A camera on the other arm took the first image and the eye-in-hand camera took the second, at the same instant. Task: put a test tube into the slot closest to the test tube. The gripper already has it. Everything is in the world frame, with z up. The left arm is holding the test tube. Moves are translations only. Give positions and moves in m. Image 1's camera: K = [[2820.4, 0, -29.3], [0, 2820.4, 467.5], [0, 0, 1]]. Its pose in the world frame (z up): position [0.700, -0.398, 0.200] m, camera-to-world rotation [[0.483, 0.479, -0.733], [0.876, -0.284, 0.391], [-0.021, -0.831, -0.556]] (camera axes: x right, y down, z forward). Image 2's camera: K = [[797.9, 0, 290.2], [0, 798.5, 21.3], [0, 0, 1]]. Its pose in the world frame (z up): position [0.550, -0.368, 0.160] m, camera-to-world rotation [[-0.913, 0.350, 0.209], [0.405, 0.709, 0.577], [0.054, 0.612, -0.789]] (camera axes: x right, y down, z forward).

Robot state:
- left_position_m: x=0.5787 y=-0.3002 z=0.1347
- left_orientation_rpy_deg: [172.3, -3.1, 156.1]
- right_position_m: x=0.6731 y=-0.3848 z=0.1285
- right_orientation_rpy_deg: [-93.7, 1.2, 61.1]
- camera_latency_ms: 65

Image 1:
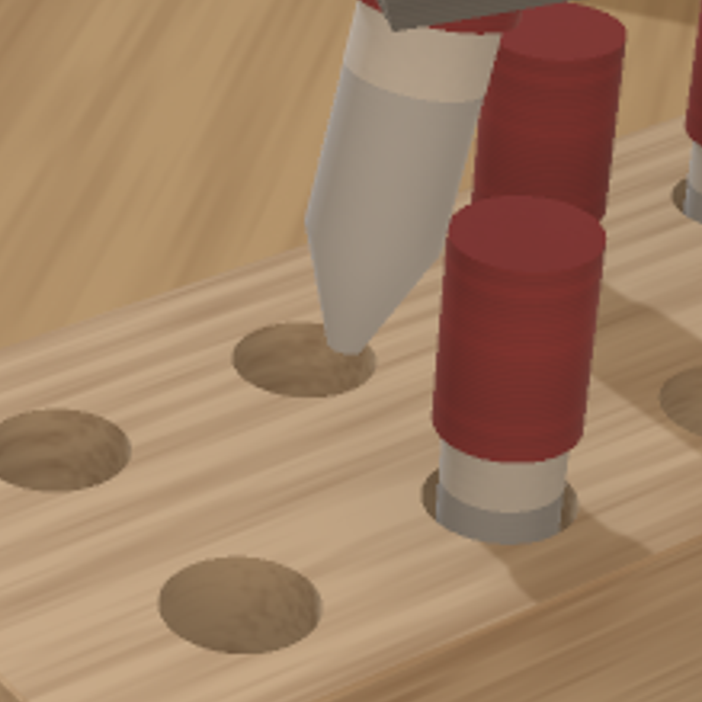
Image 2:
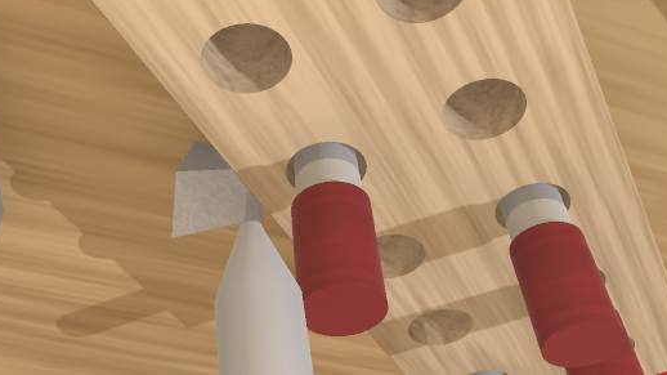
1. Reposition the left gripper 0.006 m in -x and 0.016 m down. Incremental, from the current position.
x=-0.0060 y=0.0000 z=-0.0160
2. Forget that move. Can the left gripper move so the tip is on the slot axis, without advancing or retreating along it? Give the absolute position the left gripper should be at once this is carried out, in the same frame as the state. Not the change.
x=0.5763 y=-0.3056 z=0.1347
